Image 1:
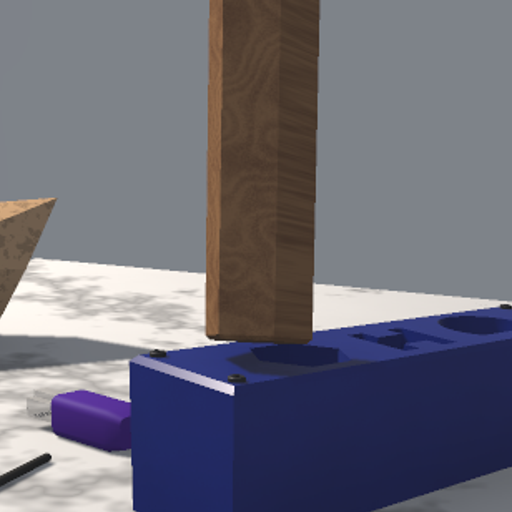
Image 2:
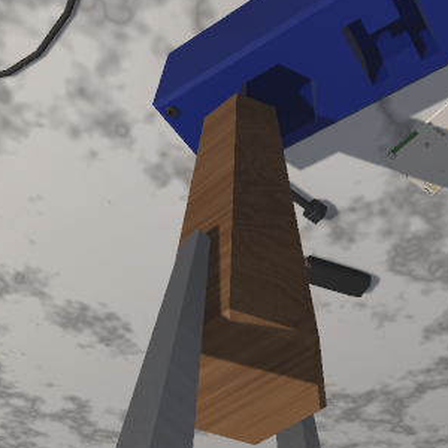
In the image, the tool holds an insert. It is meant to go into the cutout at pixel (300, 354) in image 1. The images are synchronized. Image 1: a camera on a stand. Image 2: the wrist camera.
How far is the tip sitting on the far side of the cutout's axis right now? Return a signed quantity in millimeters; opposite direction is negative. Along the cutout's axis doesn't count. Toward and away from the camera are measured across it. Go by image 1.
-11.1

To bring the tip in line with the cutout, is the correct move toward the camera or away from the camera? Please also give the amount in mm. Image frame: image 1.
away, 11.1 mm

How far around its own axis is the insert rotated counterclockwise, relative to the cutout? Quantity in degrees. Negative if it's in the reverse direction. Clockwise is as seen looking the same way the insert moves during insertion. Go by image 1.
5

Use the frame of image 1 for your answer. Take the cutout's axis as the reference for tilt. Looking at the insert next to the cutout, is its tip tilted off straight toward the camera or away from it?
Its tip is tilted off toward the camera.

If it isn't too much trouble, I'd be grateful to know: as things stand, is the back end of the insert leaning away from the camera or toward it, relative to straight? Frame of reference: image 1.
Away

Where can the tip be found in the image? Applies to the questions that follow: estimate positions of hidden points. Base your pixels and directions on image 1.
x=258, y=341

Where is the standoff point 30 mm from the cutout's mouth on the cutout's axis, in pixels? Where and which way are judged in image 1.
x=303, y=250

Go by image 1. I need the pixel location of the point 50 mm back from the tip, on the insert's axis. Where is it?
x=261, y=158

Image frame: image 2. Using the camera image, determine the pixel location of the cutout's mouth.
x=279, y=102

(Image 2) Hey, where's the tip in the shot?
x=242, y=131

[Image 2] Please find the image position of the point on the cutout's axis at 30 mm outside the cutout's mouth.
x=281, y=148

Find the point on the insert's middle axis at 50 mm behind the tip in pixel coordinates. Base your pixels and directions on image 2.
x=242, y=187

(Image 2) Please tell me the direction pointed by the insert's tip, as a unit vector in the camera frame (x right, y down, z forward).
[0.00, -0.45, 0.89]

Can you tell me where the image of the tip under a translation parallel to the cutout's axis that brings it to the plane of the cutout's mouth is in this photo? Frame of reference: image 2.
x=243, y=123

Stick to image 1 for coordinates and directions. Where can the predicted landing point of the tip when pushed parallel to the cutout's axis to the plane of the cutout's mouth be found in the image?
x=258, y=361

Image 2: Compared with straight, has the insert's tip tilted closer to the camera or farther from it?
Farther from the camera.
